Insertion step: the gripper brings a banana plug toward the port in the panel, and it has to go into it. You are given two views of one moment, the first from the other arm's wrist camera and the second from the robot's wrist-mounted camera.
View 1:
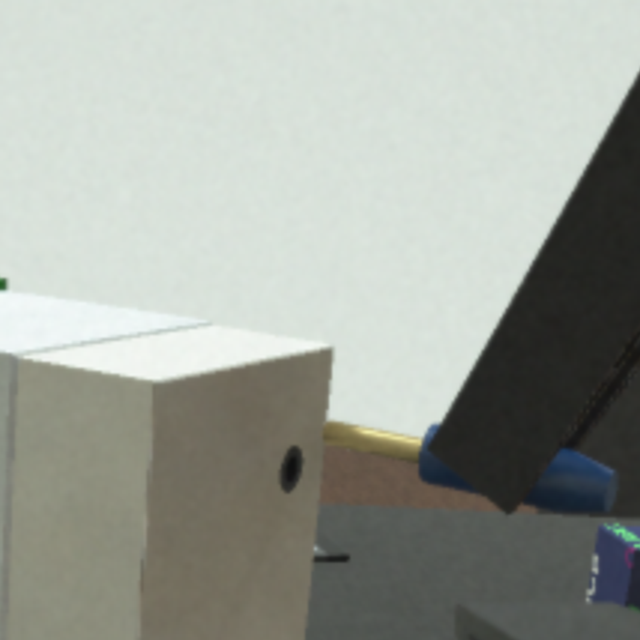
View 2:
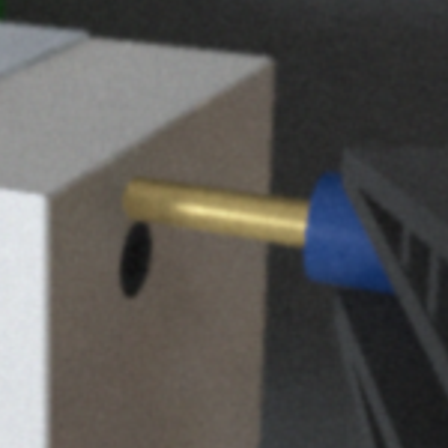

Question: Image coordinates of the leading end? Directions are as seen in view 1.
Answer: [325, 431]
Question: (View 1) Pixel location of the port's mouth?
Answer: [291, 469]
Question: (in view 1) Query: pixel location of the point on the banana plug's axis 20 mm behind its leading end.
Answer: [442, 455]
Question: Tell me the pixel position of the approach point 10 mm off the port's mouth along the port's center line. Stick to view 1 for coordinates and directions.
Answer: [349, 481]
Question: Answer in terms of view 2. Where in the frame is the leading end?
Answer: [128, 196]
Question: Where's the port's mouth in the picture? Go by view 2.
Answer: [135, 259]
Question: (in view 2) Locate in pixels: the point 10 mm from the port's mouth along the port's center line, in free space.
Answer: [235, 276]
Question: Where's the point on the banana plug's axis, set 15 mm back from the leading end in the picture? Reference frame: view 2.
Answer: [288, 221]
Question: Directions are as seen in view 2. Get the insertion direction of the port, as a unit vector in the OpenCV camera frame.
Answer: [-0.89, -0.13, 0.44]
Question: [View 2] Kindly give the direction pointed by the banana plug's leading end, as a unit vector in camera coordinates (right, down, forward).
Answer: [-0.89, -0.13, 0.44]
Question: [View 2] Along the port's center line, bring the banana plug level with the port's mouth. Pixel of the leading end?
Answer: [113, 194]
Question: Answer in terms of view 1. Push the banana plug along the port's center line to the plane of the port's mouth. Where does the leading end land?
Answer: [317, 430]
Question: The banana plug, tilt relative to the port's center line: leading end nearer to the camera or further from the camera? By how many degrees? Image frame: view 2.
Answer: 0.0°
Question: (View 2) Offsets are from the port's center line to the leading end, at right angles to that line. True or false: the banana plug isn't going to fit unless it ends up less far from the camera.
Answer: False
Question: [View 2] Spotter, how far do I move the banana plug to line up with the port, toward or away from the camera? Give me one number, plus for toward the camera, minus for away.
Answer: -8 mm
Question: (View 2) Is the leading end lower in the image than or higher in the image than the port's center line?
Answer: higher
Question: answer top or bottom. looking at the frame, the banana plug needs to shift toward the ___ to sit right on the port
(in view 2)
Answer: bottom
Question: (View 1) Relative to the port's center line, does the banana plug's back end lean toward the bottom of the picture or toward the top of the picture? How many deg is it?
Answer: 0.0°
